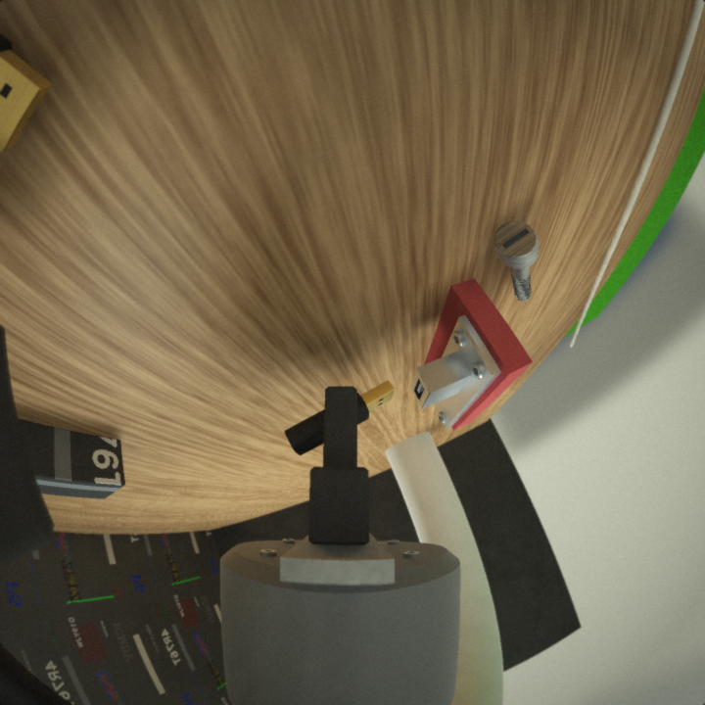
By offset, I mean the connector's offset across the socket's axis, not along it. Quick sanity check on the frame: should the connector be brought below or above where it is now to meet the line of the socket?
Below
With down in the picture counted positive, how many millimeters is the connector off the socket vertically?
-4.1 mm
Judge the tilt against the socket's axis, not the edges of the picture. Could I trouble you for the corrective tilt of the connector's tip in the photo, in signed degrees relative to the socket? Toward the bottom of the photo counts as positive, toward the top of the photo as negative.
+8°
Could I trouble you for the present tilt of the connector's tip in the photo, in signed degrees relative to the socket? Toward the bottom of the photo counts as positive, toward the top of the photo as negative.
-8°
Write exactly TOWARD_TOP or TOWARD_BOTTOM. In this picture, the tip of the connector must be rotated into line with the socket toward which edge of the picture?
TOWARD_BOTTOM
